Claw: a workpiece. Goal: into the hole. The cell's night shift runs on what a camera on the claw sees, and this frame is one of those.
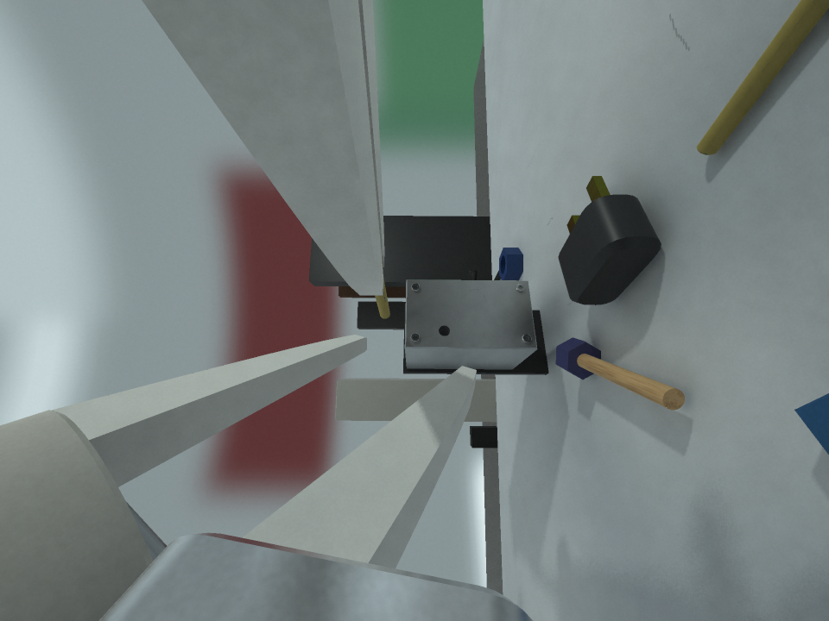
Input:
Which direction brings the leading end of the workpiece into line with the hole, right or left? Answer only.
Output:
right

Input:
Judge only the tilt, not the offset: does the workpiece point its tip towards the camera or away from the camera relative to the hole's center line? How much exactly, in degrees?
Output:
0°

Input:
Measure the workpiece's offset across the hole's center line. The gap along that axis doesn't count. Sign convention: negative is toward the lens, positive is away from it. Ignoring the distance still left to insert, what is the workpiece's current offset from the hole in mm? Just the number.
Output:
8

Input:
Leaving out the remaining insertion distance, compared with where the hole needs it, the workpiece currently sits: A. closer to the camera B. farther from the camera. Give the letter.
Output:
B
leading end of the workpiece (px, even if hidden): (385, 314)
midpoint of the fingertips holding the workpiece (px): (373, 275)
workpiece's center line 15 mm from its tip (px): (382, 303)
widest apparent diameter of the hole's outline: 11 px
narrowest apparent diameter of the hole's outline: 10 px
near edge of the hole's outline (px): (444, 336)
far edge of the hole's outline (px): (444, 325)
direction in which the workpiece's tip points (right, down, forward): [0.00, 0.38, 0.92]
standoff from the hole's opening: 4 mm
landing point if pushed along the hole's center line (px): (385, 317)
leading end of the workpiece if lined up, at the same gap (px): (445, 328)
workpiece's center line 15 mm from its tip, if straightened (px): (382, 303)
